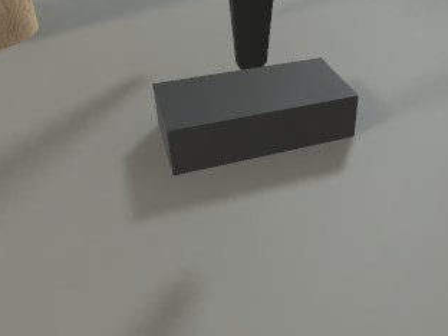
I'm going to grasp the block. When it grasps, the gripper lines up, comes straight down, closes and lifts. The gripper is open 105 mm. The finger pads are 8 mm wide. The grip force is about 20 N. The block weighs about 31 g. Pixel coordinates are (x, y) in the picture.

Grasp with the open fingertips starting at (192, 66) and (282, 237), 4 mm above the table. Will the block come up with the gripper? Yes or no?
Yes
